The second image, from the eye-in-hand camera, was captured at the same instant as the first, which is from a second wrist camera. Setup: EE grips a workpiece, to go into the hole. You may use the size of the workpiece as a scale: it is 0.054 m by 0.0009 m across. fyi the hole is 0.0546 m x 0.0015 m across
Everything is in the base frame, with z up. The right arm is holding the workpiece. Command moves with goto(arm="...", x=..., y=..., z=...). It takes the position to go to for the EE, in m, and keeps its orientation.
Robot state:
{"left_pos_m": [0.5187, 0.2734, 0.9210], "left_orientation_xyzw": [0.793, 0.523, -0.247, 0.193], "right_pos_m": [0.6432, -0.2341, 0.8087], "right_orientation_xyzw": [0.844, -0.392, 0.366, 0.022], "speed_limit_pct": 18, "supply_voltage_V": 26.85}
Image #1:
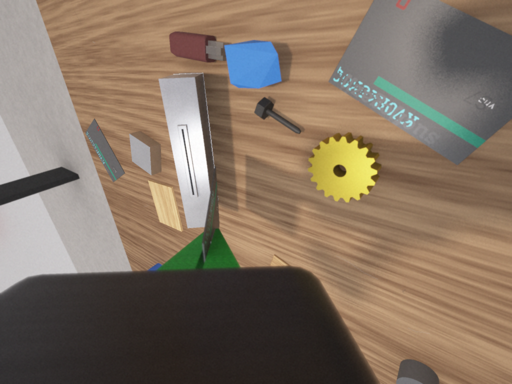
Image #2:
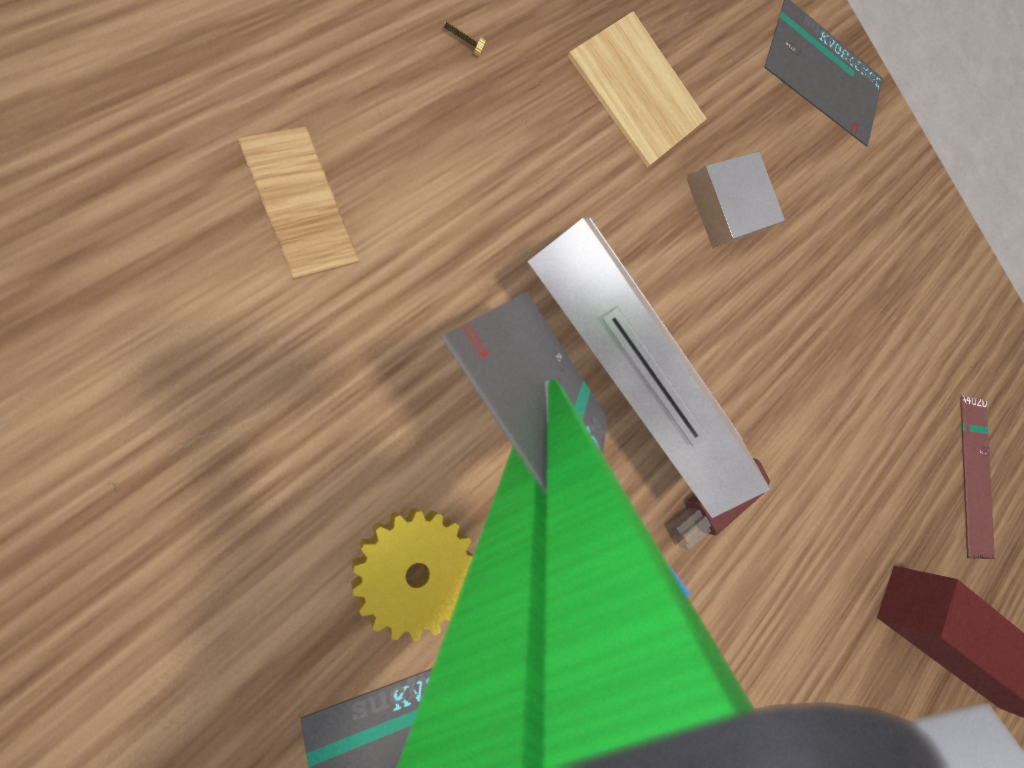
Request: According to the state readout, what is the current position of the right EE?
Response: [0.6432, -0.2341, 0.8087]

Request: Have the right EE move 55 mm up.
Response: goto(arm="right", x=0.6432, y=-0.2341, z=0.8637)

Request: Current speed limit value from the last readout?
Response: 18%
